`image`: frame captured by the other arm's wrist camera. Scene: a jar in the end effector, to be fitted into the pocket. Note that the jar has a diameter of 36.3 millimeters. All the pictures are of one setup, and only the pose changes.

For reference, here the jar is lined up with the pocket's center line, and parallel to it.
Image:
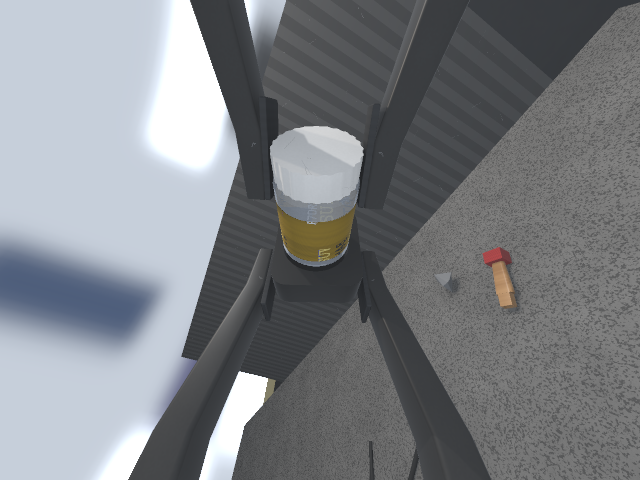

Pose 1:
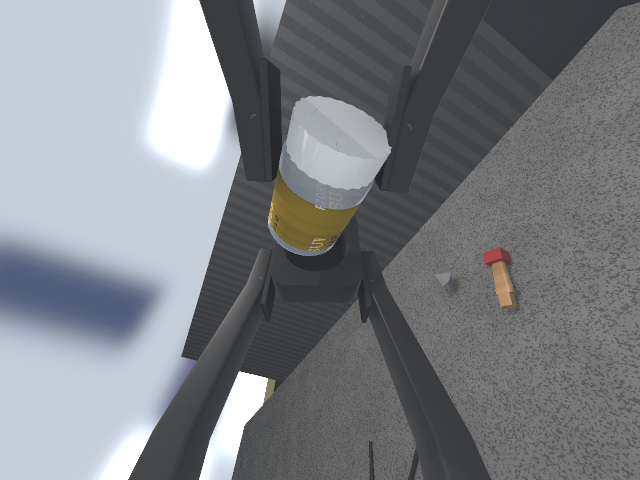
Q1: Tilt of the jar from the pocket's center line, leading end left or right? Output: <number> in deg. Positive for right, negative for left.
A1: -16

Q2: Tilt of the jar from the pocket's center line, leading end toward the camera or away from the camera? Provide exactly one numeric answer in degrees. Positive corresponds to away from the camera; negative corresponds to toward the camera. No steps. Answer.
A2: 3
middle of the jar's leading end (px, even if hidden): (303, 227)

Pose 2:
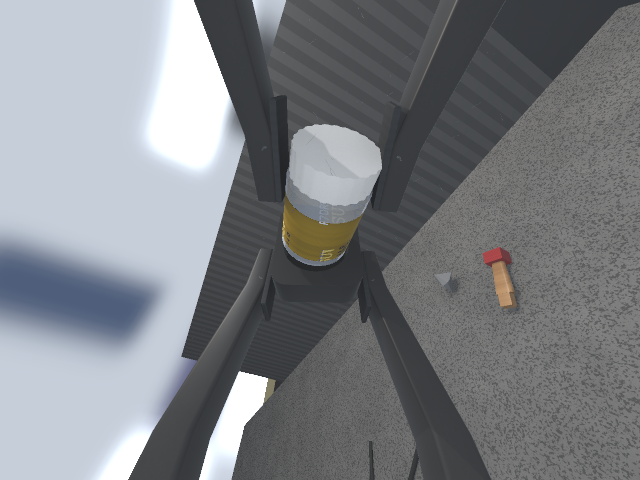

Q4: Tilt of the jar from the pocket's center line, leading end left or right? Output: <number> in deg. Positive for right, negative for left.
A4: -9

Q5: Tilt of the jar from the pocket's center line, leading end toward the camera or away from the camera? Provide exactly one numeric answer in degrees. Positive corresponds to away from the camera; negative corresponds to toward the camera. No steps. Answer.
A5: 1
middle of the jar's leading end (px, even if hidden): (314, 239)

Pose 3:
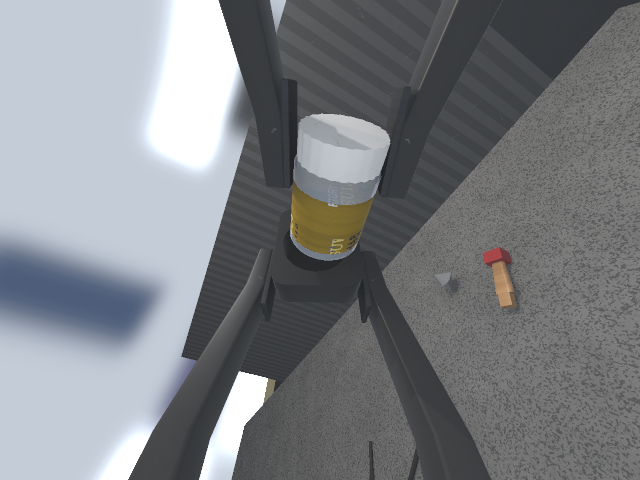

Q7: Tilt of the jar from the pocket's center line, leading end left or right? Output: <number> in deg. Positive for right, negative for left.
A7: -6

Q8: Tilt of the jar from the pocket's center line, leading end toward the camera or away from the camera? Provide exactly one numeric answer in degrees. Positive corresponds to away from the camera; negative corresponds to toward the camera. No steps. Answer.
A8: -7
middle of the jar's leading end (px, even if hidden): (323, 236)

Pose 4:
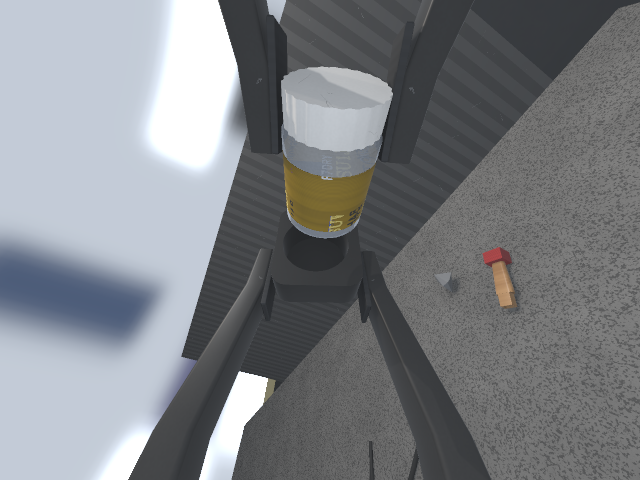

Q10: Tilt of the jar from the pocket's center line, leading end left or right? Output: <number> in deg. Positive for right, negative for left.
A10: -2

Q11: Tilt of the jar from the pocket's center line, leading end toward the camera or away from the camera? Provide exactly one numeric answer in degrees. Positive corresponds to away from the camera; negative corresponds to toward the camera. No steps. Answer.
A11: 1
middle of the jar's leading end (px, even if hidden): (323, 212)

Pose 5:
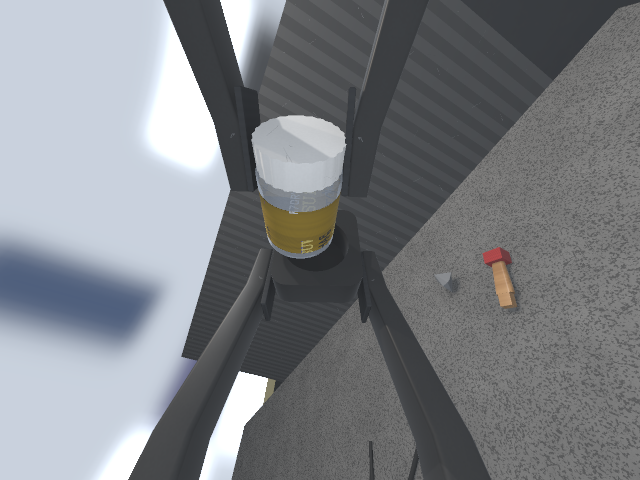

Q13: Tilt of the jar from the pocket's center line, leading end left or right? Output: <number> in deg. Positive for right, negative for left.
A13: -2

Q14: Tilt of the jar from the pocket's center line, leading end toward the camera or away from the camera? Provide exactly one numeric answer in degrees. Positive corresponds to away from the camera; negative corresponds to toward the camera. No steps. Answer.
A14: 0
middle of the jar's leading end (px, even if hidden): (300, 233)

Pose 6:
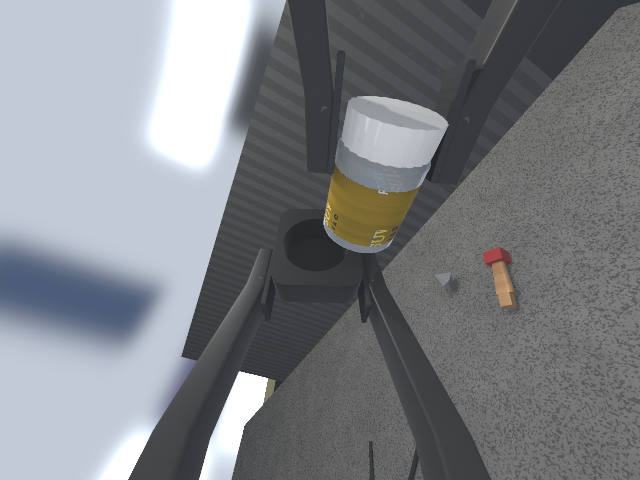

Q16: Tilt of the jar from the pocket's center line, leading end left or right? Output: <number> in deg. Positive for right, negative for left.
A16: -5

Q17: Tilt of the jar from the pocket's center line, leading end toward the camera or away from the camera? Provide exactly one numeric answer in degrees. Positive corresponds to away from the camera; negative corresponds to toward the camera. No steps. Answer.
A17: -7
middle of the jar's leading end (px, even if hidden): (357, 229)

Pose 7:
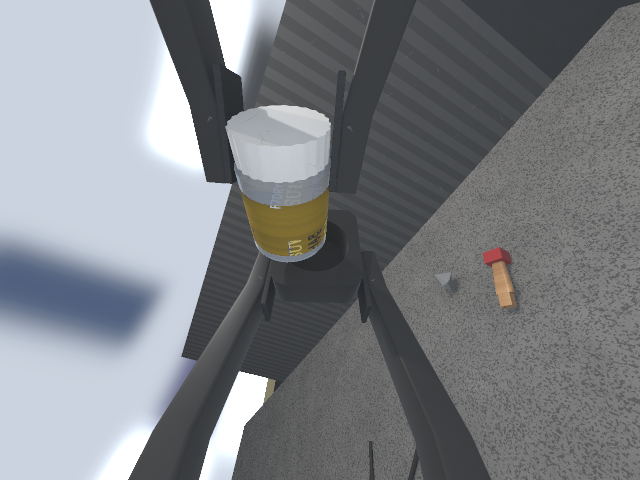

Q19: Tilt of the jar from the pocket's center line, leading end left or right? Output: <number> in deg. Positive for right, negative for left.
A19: -1

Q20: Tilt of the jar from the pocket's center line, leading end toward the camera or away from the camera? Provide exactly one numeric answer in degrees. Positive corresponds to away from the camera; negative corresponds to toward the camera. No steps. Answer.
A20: -4
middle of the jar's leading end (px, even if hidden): (290, 236)
